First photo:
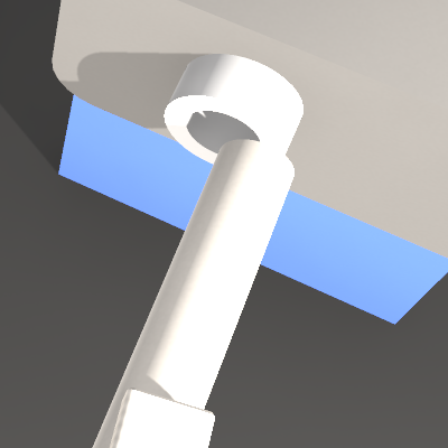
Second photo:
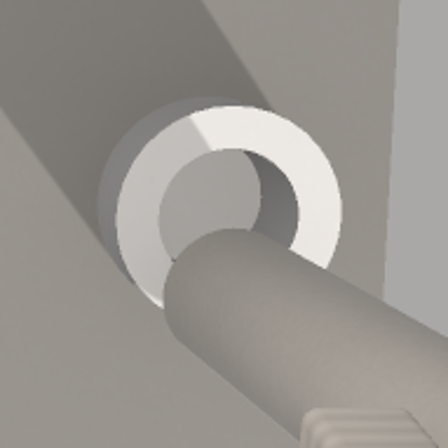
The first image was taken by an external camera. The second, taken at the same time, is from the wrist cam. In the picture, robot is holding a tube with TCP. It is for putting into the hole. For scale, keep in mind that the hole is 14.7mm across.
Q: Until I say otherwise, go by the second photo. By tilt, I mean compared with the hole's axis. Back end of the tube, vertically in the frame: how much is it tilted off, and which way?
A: 2°, down
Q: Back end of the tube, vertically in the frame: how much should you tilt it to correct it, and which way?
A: 2°, up
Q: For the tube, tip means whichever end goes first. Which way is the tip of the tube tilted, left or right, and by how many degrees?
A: Left, 4 degrees
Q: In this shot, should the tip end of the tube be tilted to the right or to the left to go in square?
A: It should be tilted to the right.
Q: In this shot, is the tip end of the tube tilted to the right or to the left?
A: It's tilted to the left.
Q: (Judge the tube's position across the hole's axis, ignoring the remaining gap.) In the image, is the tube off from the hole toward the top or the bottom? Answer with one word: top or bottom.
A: bottom
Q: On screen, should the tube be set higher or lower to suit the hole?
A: higher
